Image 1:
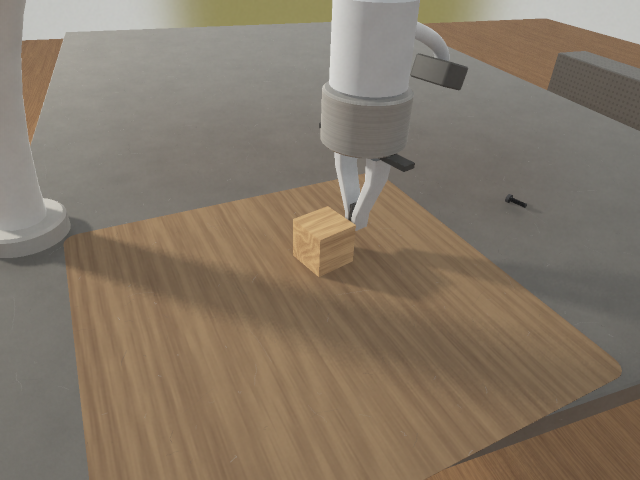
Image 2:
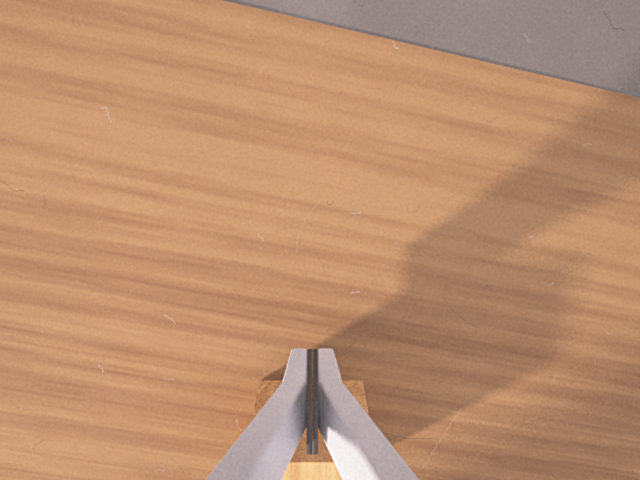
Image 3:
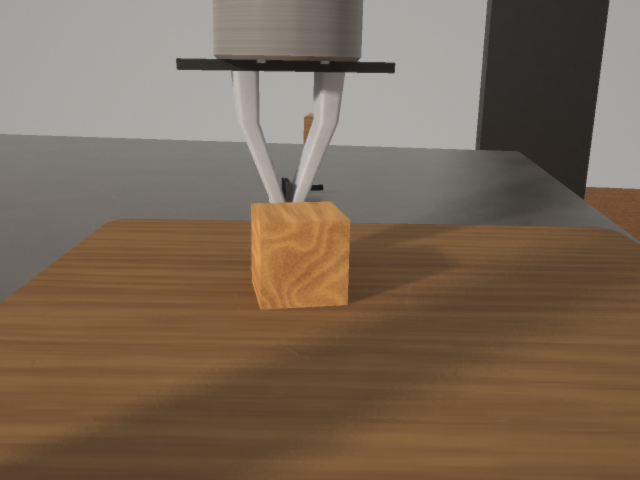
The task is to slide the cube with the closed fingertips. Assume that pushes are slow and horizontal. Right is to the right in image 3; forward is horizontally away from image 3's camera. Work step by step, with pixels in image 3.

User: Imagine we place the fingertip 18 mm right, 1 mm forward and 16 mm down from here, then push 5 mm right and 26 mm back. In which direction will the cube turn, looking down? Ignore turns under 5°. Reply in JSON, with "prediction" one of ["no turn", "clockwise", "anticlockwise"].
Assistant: Center of mass: [297, 252]
Path: [316, 254] to [325, 267]
Looking along the push, its line passes 18 mm left of the center of mass.
Pushing on the left turns it clockwise.
Answer: {"prediction": "clockwise"}
